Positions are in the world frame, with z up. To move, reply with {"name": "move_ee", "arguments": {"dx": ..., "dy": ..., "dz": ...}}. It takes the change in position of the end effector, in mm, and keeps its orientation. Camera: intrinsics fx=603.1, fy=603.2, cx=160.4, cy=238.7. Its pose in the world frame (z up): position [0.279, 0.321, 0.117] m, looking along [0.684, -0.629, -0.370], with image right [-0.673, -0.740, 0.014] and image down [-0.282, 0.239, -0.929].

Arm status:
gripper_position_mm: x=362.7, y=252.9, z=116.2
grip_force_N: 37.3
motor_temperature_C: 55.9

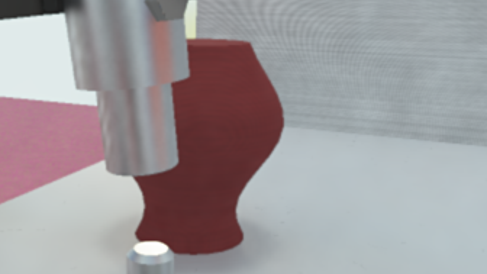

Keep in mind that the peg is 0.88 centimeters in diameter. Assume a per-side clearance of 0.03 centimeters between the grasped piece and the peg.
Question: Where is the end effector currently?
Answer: x=362.7, y=252.9, z=116.2

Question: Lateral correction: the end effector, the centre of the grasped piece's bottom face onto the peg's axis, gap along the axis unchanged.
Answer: {"name": "move_ee", "arguments": {"dx": -4.6, "dy": 1.9, "dz": 0.0}}
